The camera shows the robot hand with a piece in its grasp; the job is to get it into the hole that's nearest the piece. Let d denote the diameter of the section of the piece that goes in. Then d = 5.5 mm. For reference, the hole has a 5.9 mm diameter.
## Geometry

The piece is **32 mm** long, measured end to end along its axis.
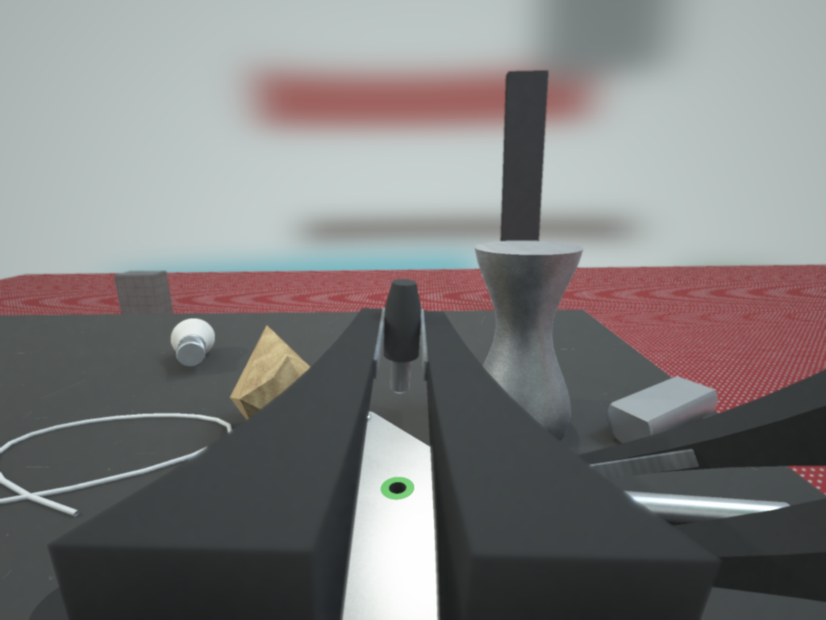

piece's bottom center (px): x=399, y=389
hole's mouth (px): x=397, y=487
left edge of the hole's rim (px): x=388, y=488
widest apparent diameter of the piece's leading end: 14 px
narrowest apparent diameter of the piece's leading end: 7 px
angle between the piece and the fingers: 90°
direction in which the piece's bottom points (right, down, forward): [-0.05, 0.95, 0.31]
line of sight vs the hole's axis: 52°
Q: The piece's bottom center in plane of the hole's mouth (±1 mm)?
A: no
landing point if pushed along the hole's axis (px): x=403, y=508
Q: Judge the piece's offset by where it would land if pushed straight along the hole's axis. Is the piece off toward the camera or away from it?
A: toward
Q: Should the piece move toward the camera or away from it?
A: away
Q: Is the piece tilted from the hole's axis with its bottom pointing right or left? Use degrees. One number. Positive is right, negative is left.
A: -4
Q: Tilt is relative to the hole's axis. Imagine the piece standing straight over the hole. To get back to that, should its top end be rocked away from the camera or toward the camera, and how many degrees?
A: Away from the camera, 4 degrees.
